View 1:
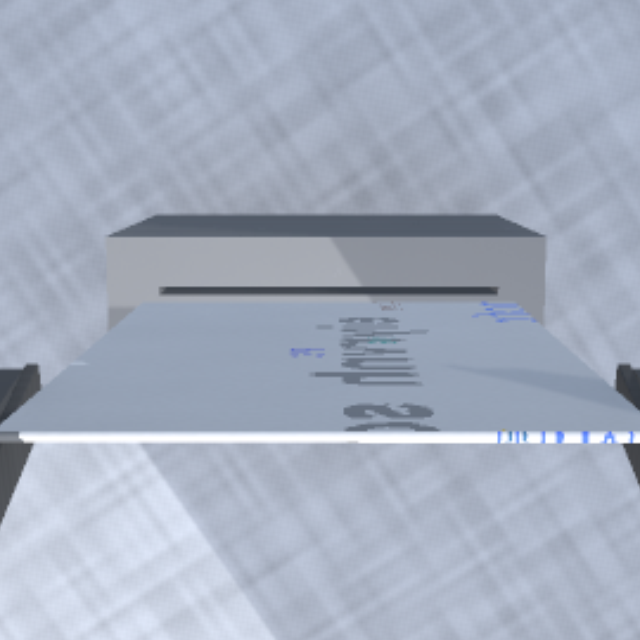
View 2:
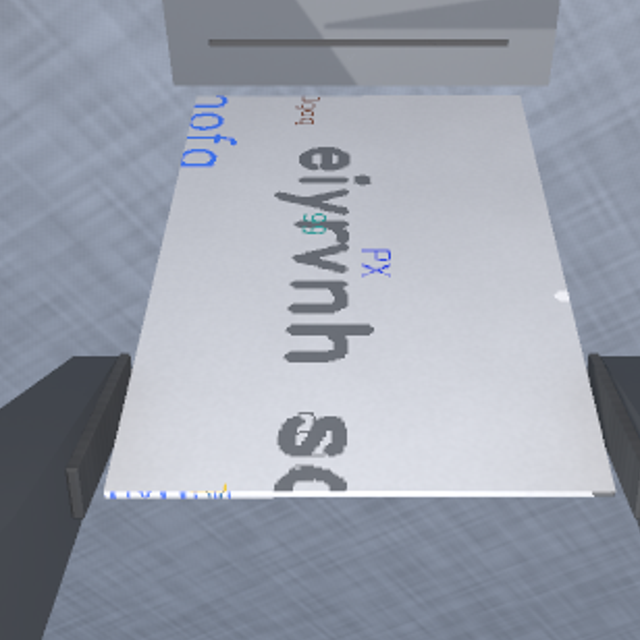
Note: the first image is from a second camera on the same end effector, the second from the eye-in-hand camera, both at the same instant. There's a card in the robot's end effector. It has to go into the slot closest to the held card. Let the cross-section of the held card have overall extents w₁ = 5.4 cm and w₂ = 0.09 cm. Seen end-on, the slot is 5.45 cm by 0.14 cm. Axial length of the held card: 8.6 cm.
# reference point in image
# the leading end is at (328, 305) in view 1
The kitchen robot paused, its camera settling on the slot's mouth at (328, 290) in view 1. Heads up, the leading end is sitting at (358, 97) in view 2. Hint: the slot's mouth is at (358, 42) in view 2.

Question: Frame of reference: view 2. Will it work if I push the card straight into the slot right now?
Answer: Yes. It's lined up and straight, so guide it straight in.
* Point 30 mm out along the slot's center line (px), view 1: (328, 315)
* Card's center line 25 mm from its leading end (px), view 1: (328, 329)
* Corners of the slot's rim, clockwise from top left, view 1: (165, 286), (492, 286), (492, 295), (165, 295)
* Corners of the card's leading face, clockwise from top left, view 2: (205, 95), (511, 95), (511, 99), (206, 100)
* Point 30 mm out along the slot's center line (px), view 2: (358, 126)
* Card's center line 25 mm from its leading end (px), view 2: (358, 179)
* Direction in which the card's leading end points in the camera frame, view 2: [0.00, -0.67, 0.74]
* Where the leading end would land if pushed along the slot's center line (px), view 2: (358, 43)
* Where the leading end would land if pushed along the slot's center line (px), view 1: (328, 289)
